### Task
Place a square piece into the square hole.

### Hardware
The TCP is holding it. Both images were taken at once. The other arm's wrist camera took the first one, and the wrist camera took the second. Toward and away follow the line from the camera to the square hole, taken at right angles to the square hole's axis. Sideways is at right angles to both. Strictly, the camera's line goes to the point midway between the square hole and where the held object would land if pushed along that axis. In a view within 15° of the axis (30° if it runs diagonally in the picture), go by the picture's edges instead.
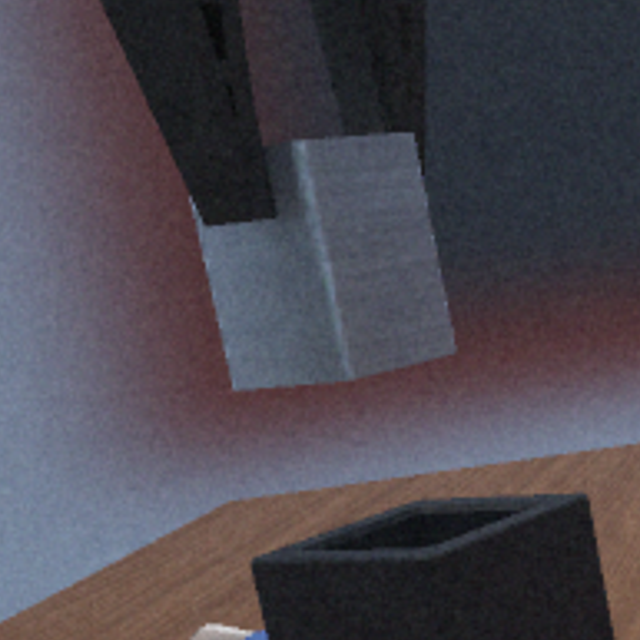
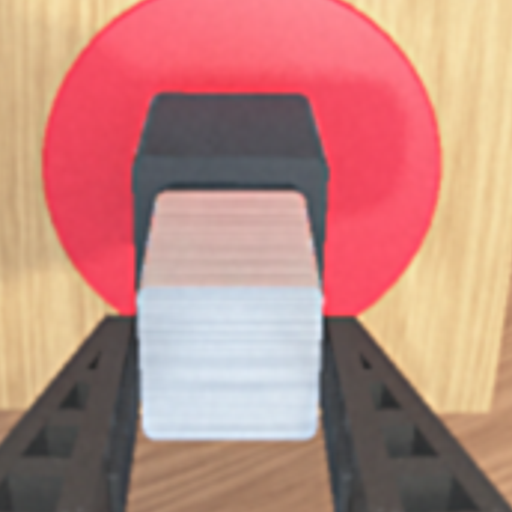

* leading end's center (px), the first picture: x=347, y=371
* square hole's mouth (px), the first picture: x=423, y=525
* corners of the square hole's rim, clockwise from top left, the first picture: x=302, y=549, x=419, y=507, x=540, y=502, x=428, y=546
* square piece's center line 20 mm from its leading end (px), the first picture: x=318, y=233
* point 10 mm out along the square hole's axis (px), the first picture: x=410, y=458
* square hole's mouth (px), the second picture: x=229, y=248
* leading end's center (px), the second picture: x=230, y=260
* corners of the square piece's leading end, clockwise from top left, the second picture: x=155, y=192, x=305, y=192, x=300, y=324, x=159, y=324
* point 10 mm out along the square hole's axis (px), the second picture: x=229, y=272
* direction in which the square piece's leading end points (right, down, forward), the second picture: [0.00, -0.34, 0.94]
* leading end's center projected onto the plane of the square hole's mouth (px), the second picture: x=230, y=205
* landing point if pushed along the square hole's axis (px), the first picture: x=380, y=526
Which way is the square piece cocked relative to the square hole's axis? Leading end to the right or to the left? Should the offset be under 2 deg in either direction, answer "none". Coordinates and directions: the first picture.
none
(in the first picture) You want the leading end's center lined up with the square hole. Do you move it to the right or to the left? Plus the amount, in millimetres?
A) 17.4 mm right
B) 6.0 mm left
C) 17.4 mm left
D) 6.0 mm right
D
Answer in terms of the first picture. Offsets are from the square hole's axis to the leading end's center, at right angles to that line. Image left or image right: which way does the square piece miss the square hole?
Image left
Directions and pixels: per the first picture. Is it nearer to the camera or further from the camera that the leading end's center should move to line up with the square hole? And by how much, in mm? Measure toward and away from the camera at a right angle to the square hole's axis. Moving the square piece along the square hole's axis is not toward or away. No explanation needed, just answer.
6.0 mm nearer
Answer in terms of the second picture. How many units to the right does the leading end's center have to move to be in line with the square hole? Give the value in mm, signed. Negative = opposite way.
-0.1
